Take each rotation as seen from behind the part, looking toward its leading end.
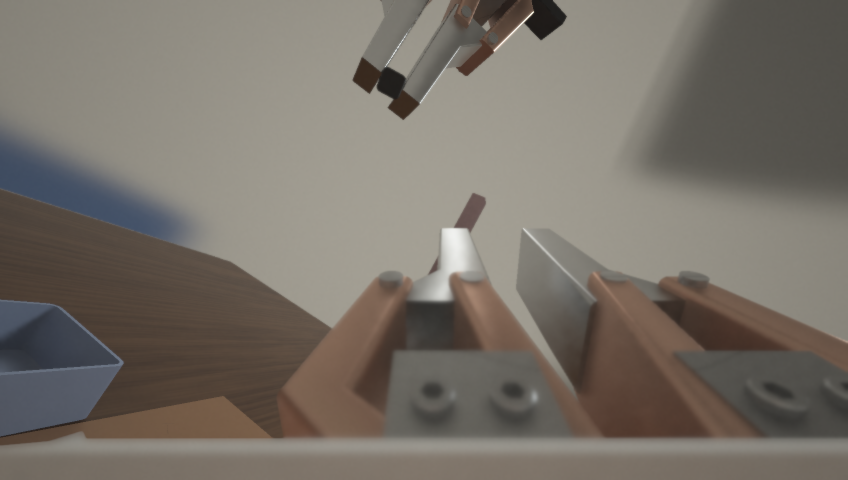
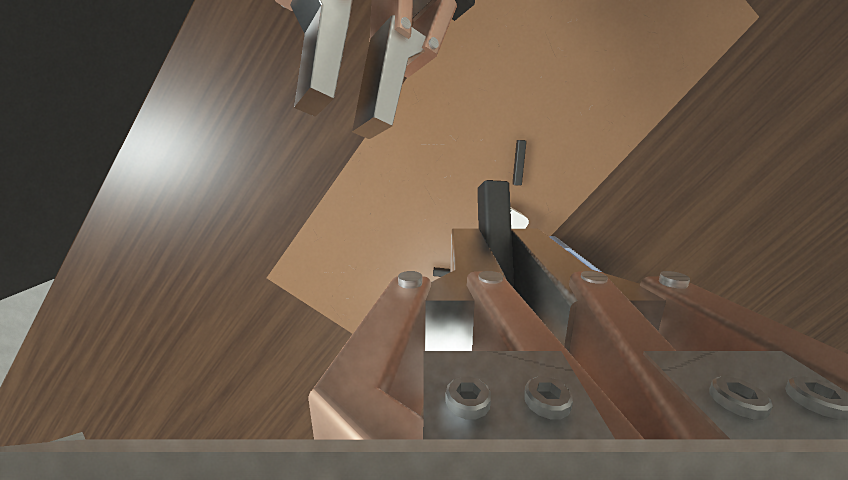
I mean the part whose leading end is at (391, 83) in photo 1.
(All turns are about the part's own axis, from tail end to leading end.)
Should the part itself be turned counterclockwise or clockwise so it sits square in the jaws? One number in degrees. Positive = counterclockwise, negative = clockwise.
10
